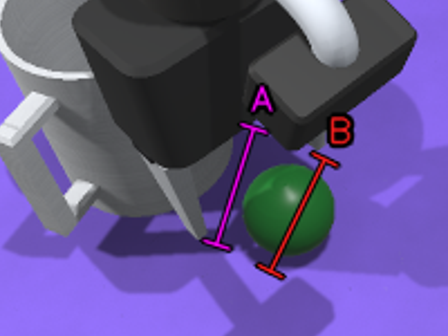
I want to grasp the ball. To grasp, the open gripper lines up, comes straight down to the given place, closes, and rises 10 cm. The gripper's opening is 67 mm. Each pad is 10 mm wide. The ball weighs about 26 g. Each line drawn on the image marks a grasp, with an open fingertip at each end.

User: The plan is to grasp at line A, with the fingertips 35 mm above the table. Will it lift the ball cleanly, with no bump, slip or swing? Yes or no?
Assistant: No
